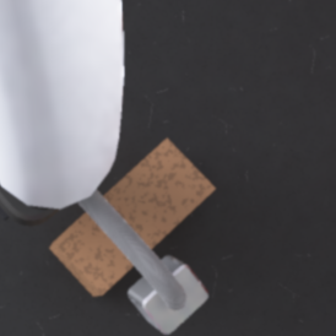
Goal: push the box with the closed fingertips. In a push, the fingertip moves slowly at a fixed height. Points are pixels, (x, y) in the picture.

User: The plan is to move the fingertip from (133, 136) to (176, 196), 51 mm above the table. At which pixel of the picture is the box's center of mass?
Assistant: (128, 219)

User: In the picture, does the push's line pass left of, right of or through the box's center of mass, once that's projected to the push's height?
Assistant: Right of it

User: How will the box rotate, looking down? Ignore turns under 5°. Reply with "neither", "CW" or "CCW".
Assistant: CW
